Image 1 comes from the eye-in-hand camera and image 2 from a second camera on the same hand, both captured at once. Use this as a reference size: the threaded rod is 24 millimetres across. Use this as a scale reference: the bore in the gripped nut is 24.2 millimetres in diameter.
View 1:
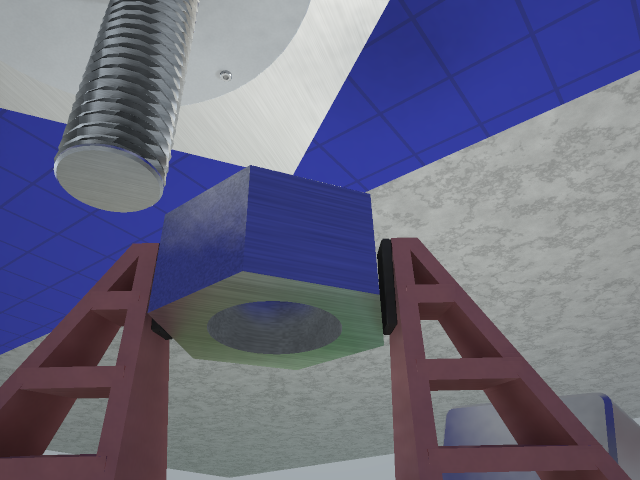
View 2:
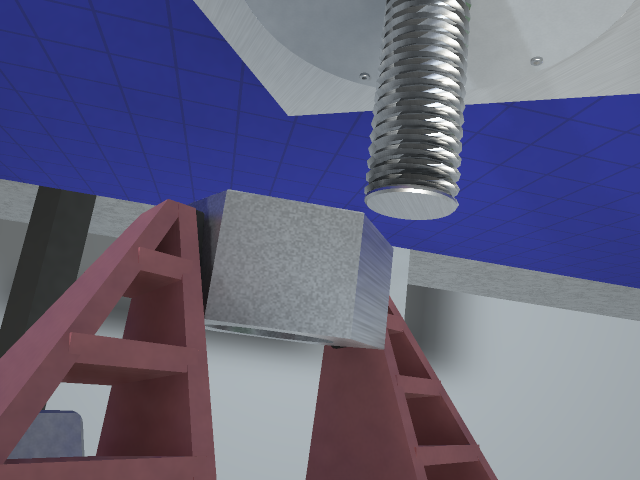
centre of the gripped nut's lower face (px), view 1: [278, 235]
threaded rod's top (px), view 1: [109, 183]
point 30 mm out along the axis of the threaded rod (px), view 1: [77, 306]
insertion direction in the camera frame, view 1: [-0.02, -0.84, 0.54]
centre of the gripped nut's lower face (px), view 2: [284, 229]
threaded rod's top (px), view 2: [409, 206]
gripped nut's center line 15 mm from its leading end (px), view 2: [273, 305]
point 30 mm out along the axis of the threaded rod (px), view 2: [399, 326]
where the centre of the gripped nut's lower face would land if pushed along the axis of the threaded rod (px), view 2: [296, 151]
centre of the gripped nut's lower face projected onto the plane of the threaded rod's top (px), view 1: [279, 173]

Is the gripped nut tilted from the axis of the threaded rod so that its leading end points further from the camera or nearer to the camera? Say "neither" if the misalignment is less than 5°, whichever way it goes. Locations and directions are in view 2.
neither

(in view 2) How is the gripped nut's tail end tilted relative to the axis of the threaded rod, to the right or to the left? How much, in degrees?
0.0°

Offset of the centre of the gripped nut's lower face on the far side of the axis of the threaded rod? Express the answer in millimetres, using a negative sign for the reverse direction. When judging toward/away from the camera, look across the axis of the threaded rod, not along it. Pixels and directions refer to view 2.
-27.3
